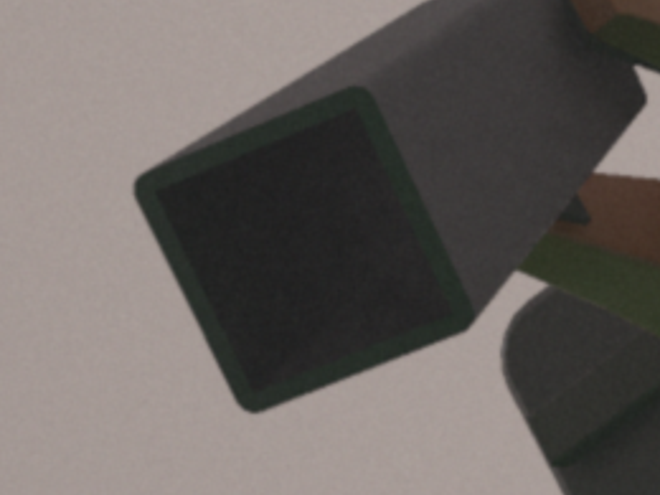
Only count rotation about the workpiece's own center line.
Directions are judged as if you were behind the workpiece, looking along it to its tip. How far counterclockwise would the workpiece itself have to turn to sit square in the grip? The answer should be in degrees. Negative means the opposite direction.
-16
